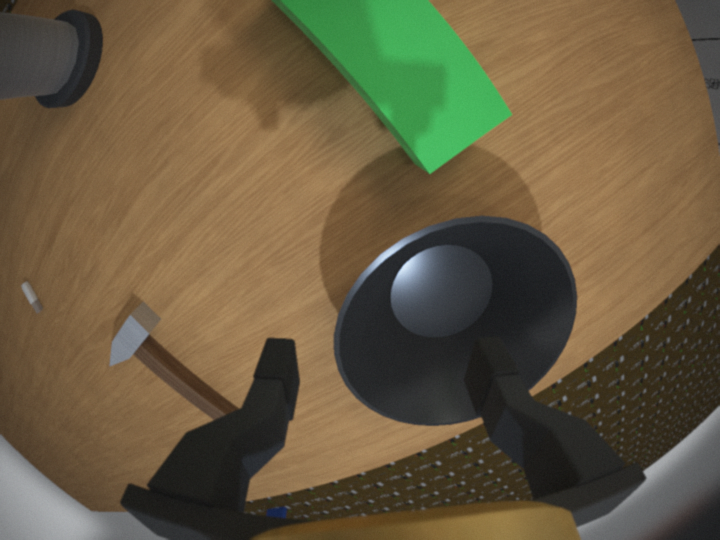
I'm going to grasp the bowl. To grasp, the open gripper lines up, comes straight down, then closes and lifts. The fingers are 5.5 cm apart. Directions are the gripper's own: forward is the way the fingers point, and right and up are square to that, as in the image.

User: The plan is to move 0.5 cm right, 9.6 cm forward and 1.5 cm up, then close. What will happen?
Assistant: A finger hits the bowl on the way in.
